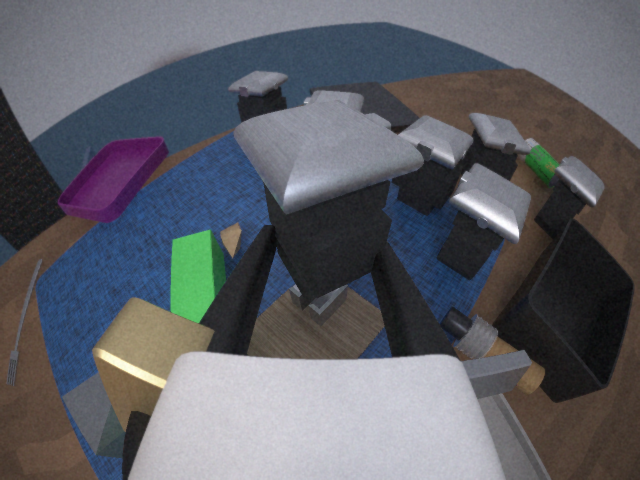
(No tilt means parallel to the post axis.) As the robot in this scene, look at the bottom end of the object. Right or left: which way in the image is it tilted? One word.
left
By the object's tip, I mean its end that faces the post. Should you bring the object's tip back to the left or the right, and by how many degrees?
The right, 2°
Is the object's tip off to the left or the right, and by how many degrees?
The left, 2°
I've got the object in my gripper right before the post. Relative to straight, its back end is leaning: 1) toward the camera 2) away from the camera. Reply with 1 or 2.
2
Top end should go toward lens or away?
toward
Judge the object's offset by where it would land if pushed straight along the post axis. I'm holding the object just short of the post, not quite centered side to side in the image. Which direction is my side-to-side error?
Rightward.
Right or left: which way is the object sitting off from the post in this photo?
right
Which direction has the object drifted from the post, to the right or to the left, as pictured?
It has drifted to the right.
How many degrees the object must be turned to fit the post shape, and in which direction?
19° counterclockwise
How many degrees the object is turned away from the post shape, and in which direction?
19° clockwise
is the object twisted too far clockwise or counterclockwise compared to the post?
clockwise
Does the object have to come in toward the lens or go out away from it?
out
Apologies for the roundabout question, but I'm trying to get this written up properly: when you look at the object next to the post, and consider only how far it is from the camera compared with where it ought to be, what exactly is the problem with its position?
It's too close to the camera
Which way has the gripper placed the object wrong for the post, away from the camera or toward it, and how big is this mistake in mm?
Toward the camera, 2.1 mm.
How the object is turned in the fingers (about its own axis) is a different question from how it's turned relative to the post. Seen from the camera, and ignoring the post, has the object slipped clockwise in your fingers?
No
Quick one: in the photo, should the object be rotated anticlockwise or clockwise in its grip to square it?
It should be rotated clockwise in its grip.
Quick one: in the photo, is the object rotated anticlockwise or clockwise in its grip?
It's rotated anticlockwise in its grip.
